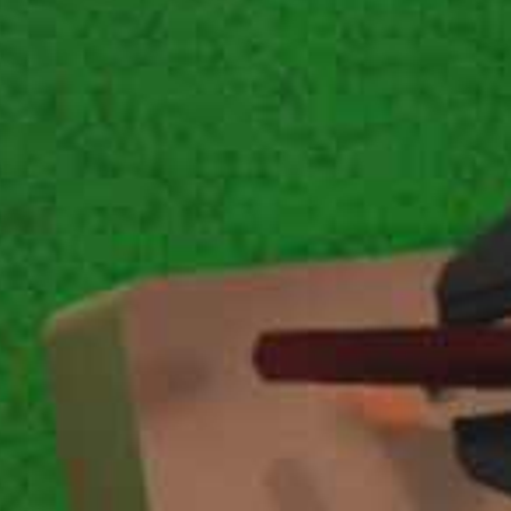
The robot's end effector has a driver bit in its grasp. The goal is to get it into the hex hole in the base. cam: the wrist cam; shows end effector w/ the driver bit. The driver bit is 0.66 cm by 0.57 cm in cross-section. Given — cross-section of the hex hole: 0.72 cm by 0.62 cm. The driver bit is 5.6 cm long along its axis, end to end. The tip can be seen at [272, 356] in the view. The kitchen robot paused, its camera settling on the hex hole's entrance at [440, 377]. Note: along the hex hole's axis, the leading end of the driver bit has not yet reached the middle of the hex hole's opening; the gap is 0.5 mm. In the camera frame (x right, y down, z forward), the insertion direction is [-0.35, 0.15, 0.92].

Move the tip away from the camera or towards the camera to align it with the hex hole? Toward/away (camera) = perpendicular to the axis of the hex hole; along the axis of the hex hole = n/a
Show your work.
Tip at [272, 356], hex hole at [440, 377]
Gap along the axis ≈ 0.5 mm
Pushed straight in, it lands at [269, 356]
Its miss has a component of 160.8 px towards the camera
Scale that way ≈ 7.1 px/mm
Offset = 160.8 / 7.1 = 22.6 mm
Answer: away
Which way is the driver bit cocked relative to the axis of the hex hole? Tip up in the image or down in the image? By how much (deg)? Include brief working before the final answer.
Tip at [272, 356]
30 mm back along its center line: [453, 356]
If it were straight, that would be at [454, 309]
The difference has a component of 45.7 px down in the image
At about 10.76 px/mm, that's 45.7 / 10.76 = 4.2 mm
Its rear end leans asin(4.2 / 30) = 8° that way, so its tip points up in the image
Answer: up, 8 deg
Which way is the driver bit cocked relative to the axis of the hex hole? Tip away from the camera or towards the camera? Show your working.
If it were straight, the driver bit would be seen about 35° from end-on
It's seen about 33° from end-on
Its rear end leans 35 - 33 = 2° towards the camera, so its tip points away from the camera
Answer: away
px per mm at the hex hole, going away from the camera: 6.8
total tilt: 8 deg
